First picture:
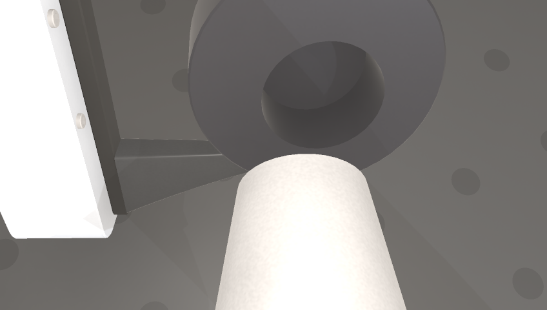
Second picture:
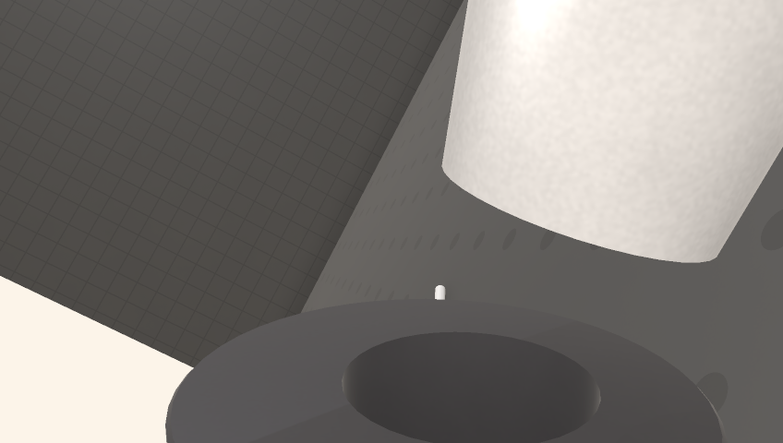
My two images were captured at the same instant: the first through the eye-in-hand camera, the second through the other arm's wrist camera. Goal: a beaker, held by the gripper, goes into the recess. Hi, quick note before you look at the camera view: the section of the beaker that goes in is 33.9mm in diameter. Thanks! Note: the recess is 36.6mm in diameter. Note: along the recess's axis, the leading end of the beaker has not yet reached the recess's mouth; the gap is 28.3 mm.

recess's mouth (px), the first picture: [323, 98]
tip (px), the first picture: [302, 193]
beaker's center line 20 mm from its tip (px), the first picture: [306, 264]
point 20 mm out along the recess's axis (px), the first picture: [337, 139]
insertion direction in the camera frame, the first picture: [-0.11, -0.62, 0.78]
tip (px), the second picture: [575, 202]
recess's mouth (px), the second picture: [468, 380]
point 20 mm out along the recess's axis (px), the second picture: [473, 246]
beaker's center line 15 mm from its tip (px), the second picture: [618, 82]
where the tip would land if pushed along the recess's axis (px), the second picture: [561, 413]
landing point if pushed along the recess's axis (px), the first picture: [288, 130]
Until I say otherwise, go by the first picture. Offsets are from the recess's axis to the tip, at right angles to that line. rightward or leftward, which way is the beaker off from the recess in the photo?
leftward
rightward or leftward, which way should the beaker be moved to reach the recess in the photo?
rightward
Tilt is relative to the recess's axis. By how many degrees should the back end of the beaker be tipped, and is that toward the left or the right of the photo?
9°, toward the right.
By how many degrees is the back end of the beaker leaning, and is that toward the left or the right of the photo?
9°, toward the left.
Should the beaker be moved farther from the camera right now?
No
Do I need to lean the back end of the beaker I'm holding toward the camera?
Yes.
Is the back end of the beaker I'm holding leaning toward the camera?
No.
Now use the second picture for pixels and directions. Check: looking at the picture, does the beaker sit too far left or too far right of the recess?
Too far right
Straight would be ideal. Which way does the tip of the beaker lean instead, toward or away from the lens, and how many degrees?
Away from the lens, 2°
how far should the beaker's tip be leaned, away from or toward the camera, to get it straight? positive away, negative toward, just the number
-2°
